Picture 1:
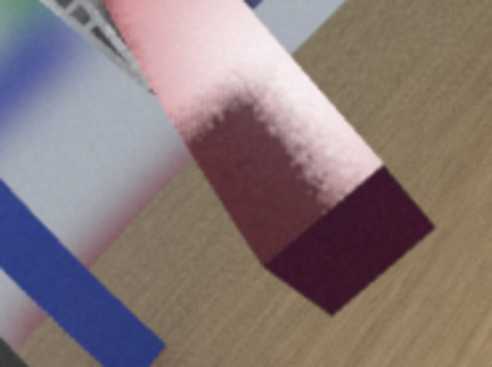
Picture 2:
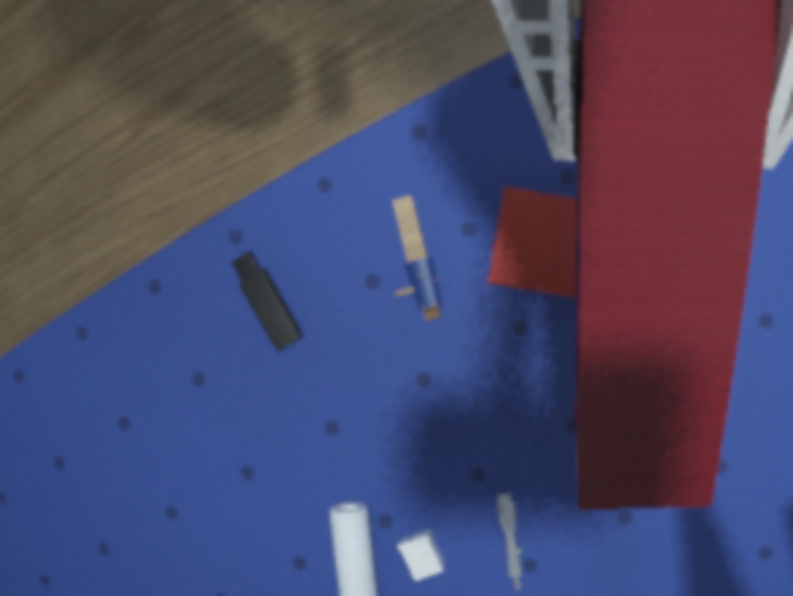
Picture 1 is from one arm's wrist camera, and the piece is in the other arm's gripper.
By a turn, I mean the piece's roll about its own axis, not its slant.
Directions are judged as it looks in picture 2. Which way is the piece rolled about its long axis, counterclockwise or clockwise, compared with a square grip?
Counterclockwise

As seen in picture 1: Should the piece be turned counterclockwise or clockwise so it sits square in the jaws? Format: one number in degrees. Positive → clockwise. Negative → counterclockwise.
-4
